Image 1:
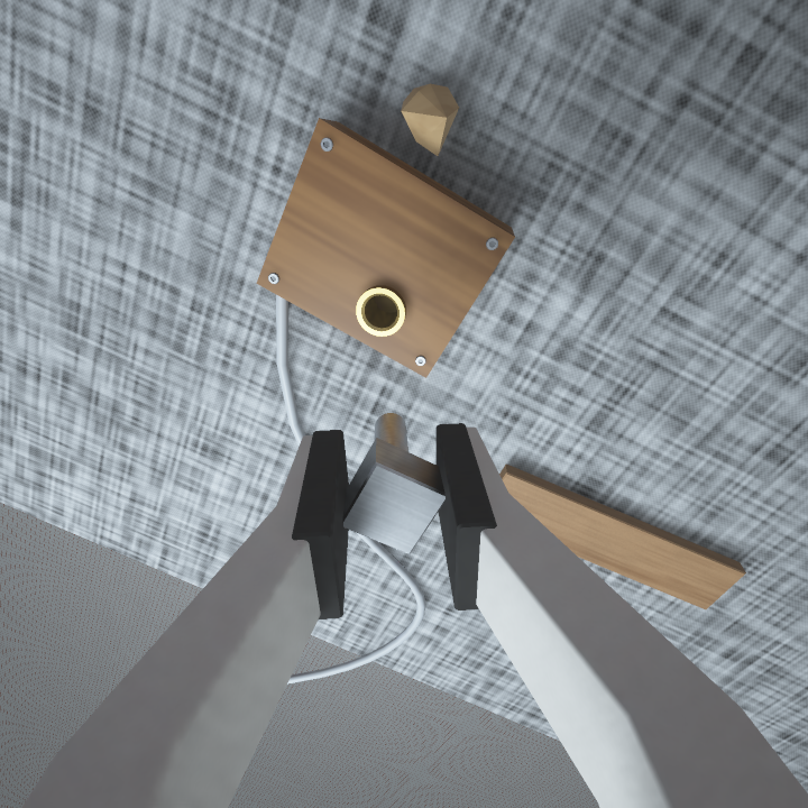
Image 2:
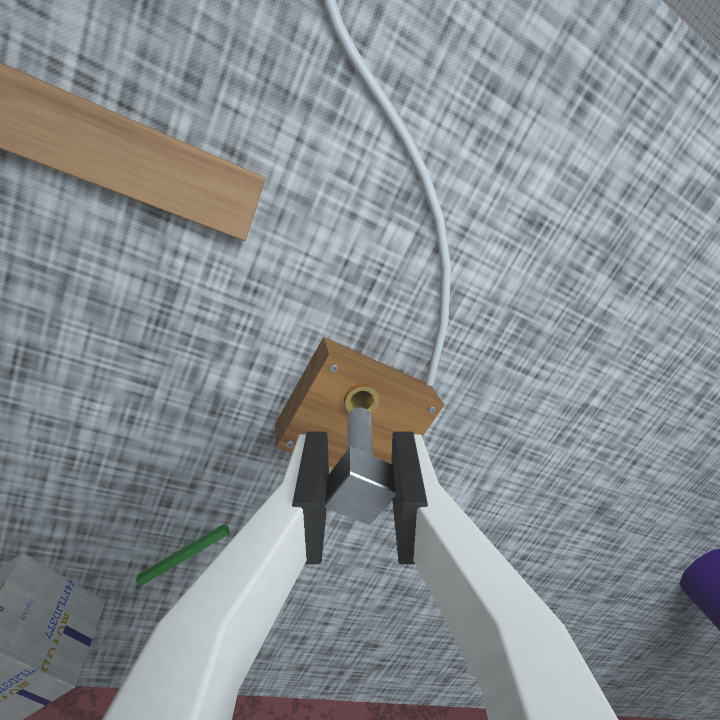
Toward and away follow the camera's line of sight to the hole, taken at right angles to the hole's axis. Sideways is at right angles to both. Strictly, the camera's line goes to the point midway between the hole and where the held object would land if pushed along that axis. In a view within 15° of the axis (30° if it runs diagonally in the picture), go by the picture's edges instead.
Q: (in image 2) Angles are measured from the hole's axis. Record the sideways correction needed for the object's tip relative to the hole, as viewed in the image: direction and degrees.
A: Left, 12°
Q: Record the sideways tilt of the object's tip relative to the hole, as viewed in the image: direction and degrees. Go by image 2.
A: Right, 12°
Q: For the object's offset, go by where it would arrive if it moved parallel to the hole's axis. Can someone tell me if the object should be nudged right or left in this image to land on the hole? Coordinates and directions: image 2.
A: It should be nudged right.
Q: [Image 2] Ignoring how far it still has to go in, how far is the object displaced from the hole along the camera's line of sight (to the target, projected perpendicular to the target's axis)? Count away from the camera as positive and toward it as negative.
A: -24 mm
